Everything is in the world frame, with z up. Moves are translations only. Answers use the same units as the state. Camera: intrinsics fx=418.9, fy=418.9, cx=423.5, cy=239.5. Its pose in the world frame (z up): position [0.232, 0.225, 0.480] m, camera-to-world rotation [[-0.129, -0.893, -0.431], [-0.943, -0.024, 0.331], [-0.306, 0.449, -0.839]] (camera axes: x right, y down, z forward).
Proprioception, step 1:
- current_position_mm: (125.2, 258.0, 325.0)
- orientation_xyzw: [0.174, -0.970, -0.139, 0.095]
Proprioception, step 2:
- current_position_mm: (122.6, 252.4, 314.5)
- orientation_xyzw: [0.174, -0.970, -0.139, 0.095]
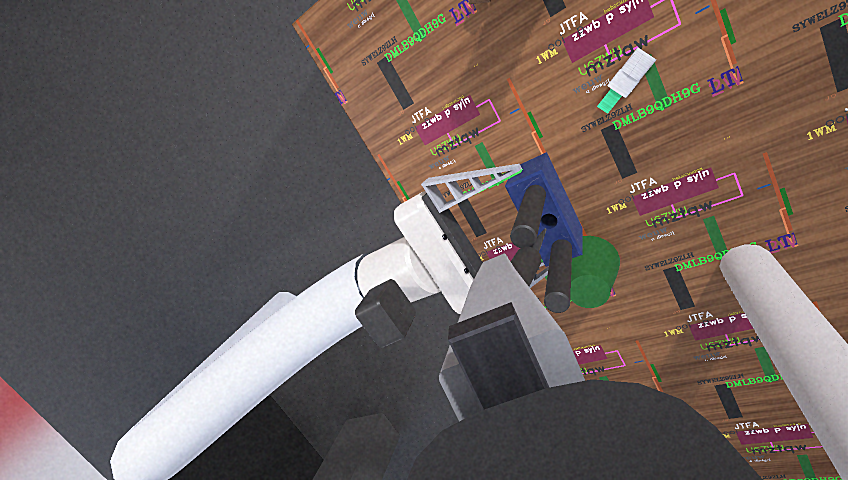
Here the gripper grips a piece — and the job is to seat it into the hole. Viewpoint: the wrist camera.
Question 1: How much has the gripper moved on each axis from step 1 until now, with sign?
(-2.6, -5.6, -10.5)
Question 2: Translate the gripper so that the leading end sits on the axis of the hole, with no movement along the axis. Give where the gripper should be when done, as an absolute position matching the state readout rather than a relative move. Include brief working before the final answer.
Now at (122.6, 252.4, 314.5)
Move by (-6.5, -0.3, 0.2)
x: 122.6 - 6.5 = 116.1
y: 252.4 - 0.3 = 252.1
z: 314.5 + 0.2 = 314.7
=> (116.1, 252.1, 314.7)
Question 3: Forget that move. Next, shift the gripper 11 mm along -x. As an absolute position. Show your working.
Now at (122.6, 252.4, 314.5)
Move by (-11.0, 0.0, 0.0)
x: 122.6 - 11.0 = 111.6
y: 252.4 + 0.0 = 252.4
z: 314.5 + 0.0 = 314.5
=> (111.6, 252.4, 314.5)
